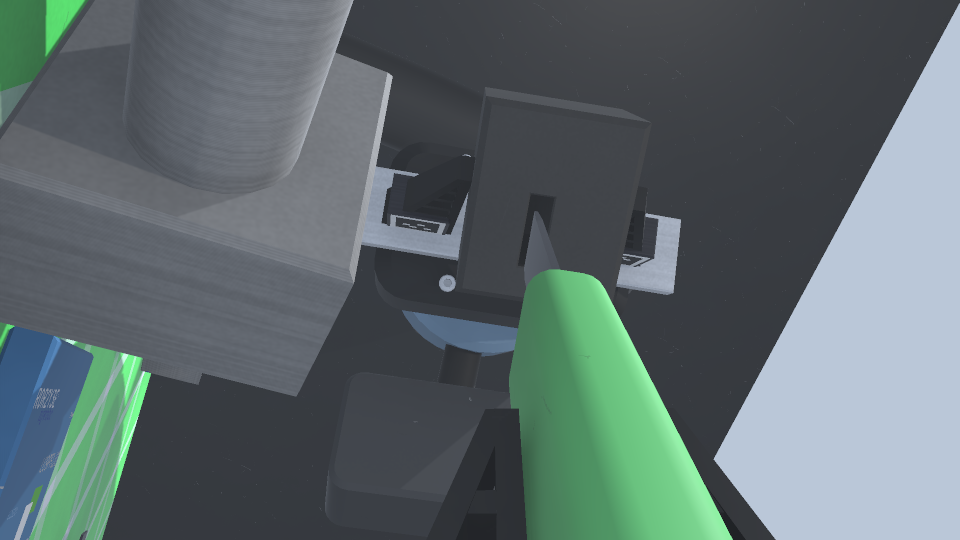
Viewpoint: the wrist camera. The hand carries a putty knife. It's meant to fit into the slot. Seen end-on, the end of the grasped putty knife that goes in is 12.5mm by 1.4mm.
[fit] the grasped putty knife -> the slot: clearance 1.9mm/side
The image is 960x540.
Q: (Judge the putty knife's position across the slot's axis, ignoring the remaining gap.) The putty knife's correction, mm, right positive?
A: 1.7 mm
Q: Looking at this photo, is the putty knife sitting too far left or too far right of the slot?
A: It's sitting too far left.
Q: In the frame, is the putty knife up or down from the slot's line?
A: It's up from the line in the frame.
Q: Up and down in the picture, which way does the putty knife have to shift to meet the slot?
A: Down
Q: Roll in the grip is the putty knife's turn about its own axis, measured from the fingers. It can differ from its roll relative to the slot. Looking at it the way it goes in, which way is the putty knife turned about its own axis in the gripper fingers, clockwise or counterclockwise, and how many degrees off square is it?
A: 9° clockwise
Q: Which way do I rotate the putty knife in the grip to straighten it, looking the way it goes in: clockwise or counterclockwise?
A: counterclockwise
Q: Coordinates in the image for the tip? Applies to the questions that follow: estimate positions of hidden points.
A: (530, 239)
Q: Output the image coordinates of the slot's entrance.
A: (535, 232)
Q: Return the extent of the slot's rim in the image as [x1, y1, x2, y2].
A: [517, 194, 554, 269]
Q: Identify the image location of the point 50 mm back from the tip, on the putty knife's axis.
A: (552, 322)
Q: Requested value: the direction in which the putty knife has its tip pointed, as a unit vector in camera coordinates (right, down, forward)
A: [0.01, -0.28, 0.96]
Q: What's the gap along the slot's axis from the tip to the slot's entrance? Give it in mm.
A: Hard to tell when looking along the axis: probably 0 to 18 mm. A side view would help.
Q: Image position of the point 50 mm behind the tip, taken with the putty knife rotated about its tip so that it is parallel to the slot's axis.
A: (552, 322)
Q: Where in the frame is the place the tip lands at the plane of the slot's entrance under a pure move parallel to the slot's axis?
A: (528, 229)
